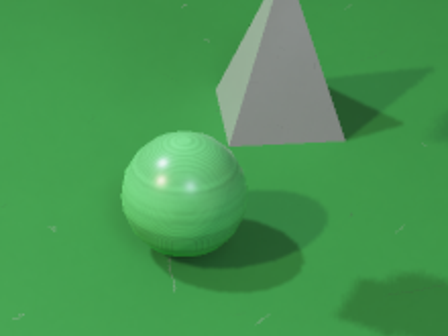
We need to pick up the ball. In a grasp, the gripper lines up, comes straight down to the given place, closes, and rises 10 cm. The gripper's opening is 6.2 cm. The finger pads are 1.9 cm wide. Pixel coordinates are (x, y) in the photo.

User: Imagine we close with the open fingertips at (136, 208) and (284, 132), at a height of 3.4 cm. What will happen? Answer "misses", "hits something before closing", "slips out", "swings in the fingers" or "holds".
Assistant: slips out
